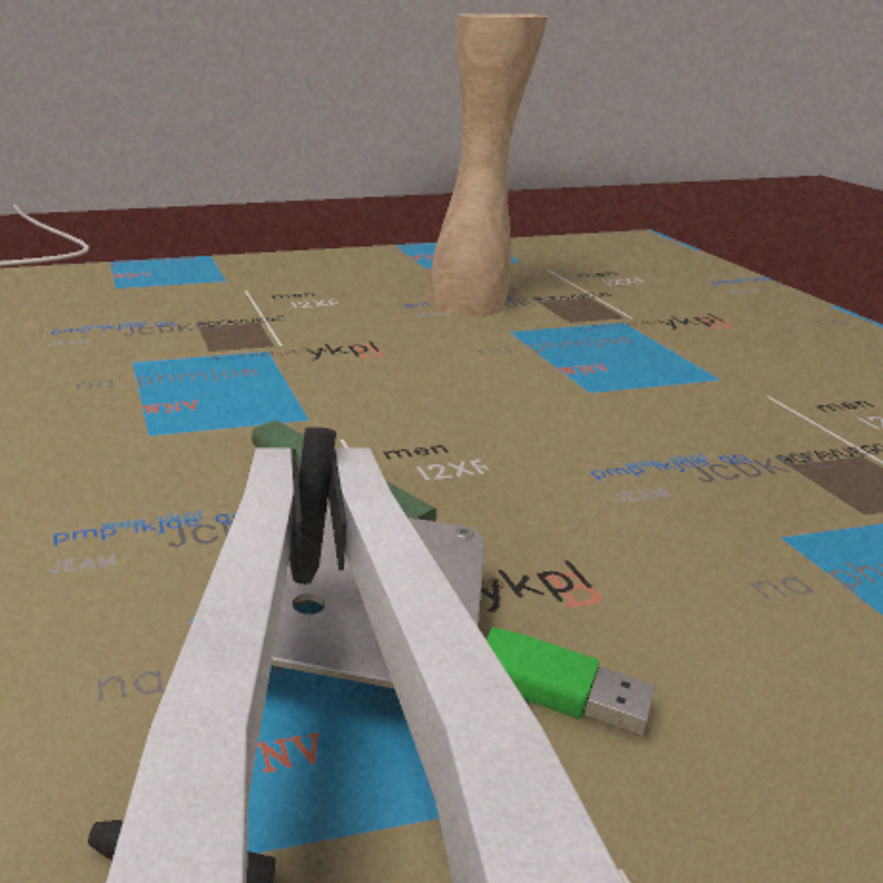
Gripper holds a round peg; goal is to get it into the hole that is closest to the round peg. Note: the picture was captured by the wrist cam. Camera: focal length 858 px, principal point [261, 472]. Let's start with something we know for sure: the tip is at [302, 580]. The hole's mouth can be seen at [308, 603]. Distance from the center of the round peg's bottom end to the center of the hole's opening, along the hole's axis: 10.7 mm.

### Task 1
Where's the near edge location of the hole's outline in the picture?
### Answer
[308, 614]
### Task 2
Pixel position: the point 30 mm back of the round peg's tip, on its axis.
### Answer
[318, 446]
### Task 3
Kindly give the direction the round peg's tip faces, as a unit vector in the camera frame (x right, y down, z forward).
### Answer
[-0.10, 0.96, 0.26]
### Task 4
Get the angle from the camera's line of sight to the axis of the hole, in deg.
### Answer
52 degrees
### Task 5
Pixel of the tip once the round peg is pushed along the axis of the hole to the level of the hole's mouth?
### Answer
[301, 619]
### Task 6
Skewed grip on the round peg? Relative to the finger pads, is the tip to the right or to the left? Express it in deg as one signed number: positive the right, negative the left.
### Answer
-6
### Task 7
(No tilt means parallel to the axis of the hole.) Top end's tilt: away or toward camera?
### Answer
away
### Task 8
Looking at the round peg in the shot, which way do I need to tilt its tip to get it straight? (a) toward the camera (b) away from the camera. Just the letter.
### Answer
b
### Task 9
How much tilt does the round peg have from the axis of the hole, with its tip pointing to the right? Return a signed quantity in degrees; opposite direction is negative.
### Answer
-5
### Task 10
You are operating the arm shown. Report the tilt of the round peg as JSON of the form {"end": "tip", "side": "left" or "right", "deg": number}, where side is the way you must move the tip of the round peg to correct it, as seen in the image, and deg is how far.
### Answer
{"end": "tip", "side": "right", "deg": 5}
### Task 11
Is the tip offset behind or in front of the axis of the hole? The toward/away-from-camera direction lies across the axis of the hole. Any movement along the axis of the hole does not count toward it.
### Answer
in front
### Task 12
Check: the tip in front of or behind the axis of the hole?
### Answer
in front
